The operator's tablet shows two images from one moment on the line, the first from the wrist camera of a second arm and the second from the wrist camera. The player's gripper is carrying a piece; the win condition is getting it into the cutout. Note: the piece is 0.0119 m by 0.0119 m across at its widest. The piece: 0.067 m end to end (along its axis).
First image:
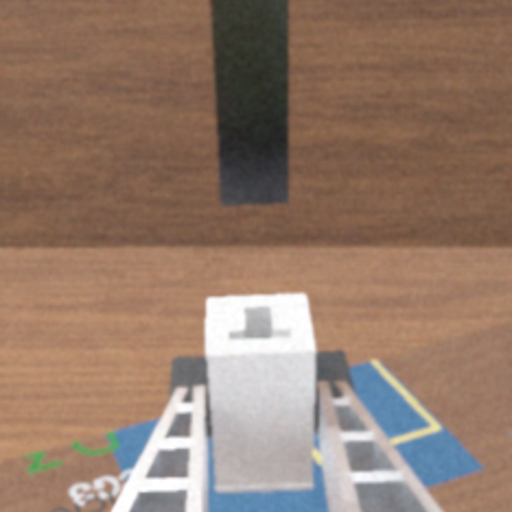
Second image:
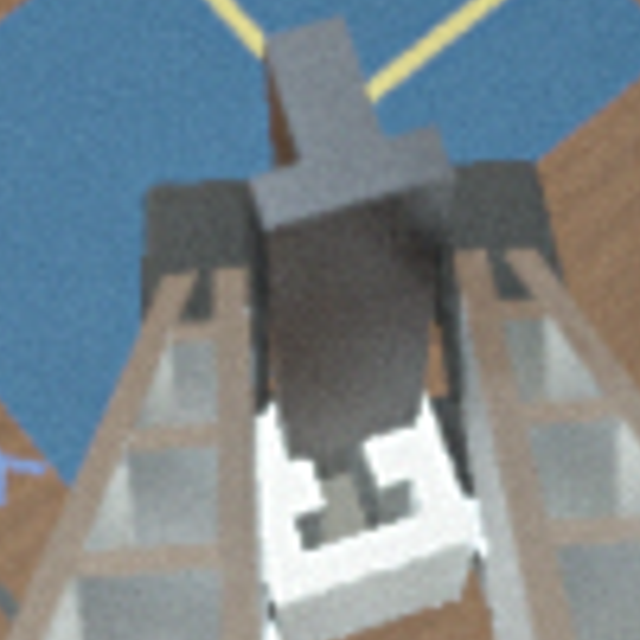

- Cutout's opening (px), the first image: [258, 322]
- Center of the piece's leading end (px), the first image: [254, 190]
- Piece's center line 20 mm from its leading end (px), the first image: [251, 79]
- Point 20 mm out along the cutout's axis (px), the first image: [256, 229]
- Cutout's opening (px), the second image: [343, 472]
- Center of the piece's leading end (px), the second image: [333, 380]
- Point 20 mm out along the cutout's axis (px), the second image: [344, 426]
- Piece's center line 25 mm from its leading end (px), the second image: [332, 302]
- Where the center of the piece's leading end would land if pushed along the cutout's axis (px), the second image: [333, 446]
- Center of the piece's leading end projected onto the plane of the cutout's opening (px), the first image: [257, 314]

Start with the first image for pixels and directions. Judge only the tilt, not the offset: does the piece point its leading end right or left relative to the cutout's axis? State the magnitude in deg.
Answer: 0°

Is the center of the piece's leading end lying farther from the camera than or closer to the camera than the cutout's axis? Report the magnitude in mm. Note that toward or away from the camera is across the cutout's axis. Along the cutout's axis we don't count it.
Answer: 2.8 mm farther

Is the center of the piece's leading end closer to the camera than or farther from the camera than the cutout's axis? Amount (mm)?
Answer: 2.8 mm farther
